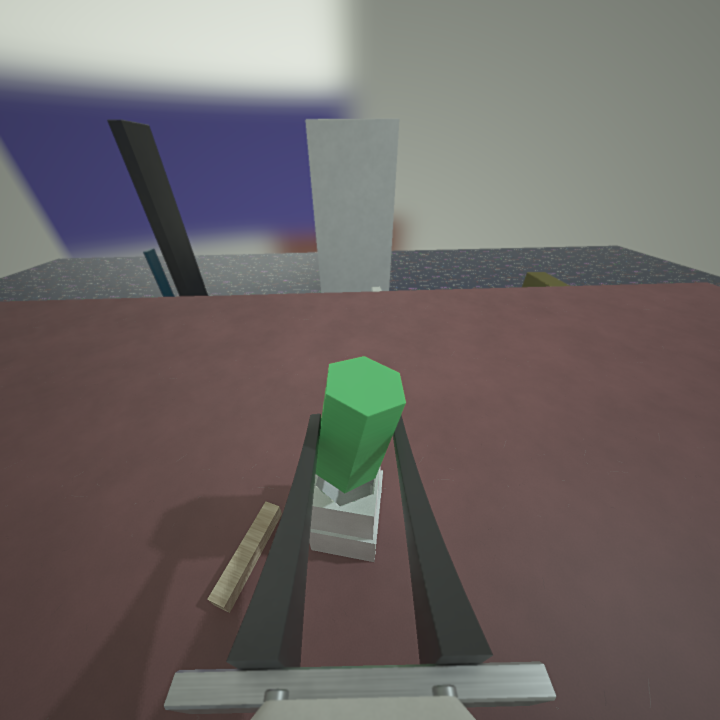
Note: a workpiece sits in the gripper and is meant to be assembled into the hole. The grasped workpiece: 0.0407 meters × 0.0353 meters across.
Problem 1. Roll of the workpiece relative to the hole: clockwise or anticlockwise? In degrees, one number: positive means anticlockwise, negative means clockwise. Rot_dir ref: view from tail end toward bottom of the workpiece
10
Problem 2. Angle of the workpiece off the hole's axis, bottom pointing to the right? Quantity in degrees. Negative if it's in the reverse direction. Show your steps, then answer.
Bottom at (345, 459)
50 mm back along its center line: (360, 402)
If it were straight, that would be at (341, 399)
The difference has a component of 18.4 px to the right
At about 2.03 px/mm, that's 18.4 / 2.03 = 9.1 mm
Its tail end leans asin(9.1 / 50) = 10° that way, so its bottom points to the left
Answer: -10
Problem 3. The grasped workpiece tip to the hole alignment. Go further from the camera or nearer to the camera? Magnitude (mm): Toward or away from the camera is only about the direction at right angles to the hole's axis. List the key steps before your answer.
Bottom at (345, 459), hole at (346, 473)
Gap along the axis ≈ 17.5 mm
Pushed straight in, it lands at (346, 476)
Its miss has a component of 2.8 px nearer to the camera
Scale that way ≈ 1.44 px/mm
Offset = 2.8 / 1.44 = 1.9 mm
Answer: 1.9 mm further
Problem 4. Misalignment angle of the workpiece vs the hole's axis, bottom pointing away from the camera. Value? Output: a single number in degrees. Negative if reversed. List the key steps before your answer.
Bottom at (345, 459)
50 mm back along its center line: (360, 402)
If it were straight, that would be at (341, 399)
The difference has a component of 2.8 px nearer to the camera
At about 1.44 px/mm, that's 2.8 / 1.44 = 1.9 mm
Its tail end leans asin(1.9 / 50) = 2° that way, so its bottom points further from the camera
Answer: 2
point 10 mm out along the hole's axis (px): (346, 464)
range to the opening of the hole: 19.1 cm
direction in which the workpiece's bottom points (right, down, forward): [-0.17, 0.78, 0.60]
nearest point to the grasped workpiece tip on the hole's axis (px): (345, 457)
